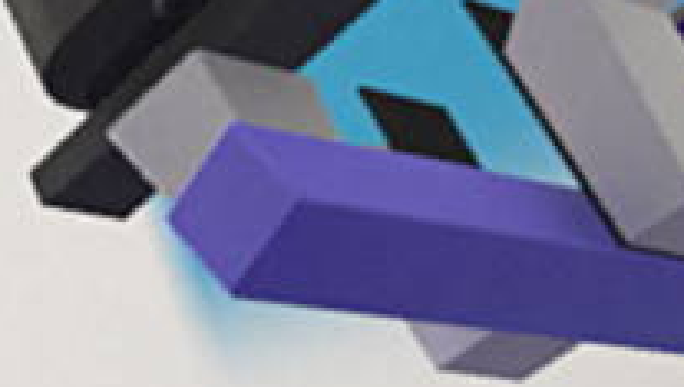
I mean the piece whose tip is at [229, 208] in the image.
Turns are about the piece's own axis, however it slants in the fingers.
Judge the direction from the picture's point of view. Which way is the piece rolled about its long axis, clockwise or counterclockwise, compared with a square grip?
counterclockwise

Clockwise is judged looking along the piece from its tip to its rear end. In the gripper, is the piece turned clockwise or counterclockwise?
counterclockwise

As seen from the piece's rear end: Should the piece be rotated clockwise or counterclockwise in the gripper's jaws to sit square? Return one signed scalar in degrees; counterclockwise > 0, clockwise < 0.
15.5

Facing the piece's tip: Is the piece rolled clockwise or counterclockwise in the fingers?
counterclockwise
